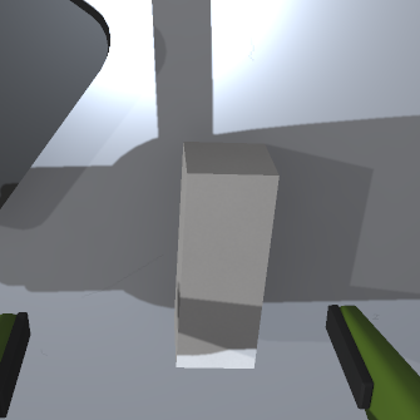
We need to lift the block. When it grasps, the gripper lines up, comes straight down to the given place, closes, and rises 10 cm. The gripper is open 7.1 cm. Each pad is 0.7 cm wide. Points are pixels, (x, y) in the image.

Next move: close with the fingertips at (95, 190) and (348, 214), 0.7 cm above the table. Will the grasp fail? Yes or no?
No
